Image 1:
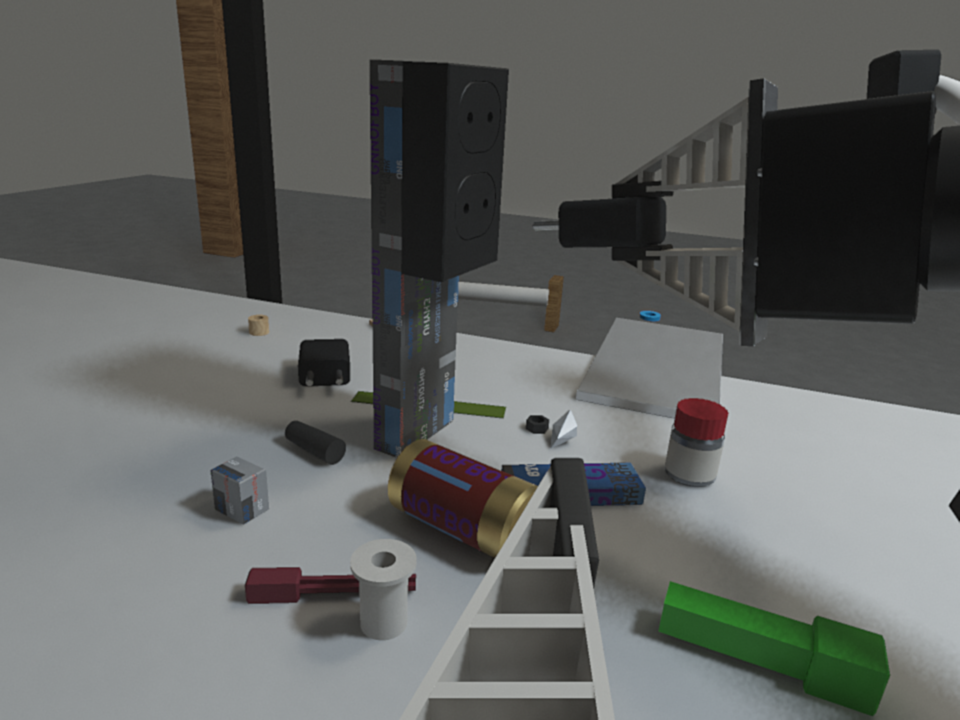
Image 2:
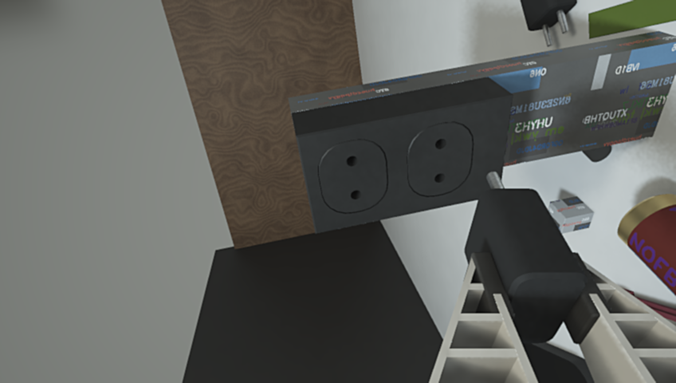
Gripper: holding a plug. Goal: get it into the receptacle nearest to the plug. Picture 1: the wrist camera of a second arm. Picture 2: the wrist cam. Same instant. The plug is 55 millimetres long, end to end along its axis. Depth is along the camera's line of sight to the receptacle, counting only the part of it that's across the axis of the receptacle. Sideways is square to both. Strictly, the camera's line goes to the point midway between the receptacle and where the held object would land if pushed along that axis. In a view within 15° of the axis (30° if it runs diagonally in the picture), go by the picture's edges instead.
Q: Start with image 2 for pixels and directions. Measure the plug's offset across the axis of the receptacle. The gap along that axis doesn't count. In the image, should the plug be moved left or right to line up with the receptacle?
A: Left
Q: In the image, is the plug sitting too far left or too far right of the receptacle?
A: Right
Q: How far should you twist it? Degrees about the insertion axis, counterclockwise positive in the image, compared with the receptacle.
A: +6
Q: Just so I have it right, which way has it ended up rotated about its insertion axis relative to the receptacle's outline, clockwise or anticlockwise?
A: Clockwise
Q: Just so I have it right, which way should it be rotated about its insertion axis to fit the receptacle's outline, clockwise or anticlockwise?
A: Anticlockwise
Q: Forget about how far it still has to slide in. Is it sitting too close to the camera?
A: Yes
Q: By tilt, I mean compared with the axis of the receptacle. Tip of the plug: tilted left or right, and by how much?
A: Right by 11°
